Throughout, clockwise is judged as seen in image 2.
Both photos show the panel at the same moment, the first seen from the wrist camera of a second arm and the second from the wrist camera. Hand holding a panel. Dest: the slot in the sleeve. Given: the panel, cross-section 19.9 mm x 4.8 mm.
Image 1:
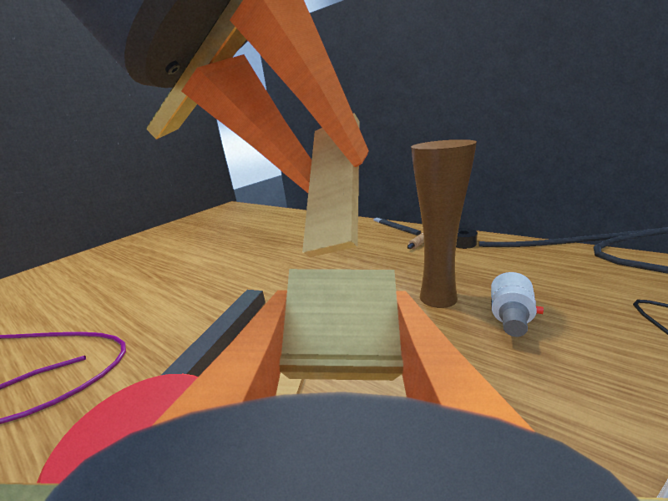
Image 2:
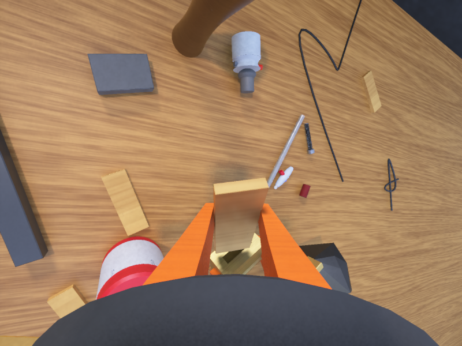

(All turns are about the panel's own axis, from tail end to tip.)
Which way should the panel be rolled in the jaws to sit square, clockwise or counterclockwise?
clockwise
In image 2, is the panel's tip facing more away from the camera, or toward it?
away
